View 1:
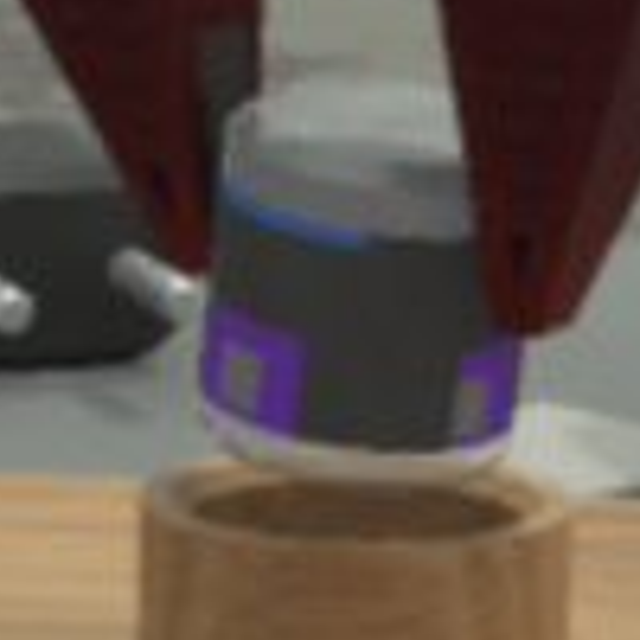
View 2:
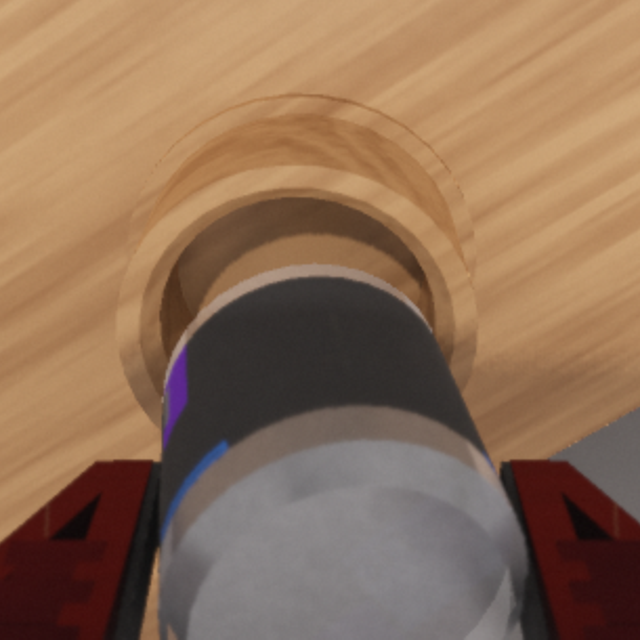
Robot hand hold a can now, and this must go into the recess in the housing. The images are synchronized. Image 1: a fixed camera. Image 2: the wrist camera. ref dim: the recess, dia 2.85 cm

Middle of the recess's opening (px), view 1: (355, 497)
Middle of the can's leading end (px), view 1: (349, 446)
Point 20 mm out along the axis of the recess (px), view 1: (360, 263)
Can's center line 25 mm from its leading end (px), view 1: (387, 160)
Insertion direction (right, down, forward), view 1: [-0.02, 0.96, 0.29]
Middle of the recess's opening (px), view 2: (297, 334)
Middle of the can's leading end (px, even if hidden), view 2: (302, 377)
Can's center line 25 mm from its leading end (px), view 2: (344, 584)
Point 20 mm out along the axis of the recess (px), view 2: (288, 468)
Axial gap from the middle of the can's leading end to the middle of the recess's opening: 5 mm
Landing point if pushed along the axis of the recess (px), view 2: (304, 350)
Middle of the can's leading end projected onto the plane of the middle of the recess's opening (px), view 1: (348, 502)

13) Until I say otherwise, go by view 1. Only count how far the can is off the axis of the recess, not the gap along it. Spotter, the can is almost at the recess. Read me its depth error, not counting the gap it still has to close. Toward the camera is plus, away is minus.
+2 mm

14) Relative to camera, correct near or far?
Far

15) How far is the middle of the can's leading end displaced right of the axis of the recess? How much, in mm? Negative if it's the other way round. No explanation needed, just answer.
-1

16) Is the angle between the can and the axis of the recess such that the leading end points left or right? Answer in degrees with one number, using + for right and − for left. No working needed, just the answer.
-6

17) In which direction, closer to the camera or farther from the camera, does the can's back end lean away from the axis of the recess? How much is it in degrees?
Closer, 6 deg
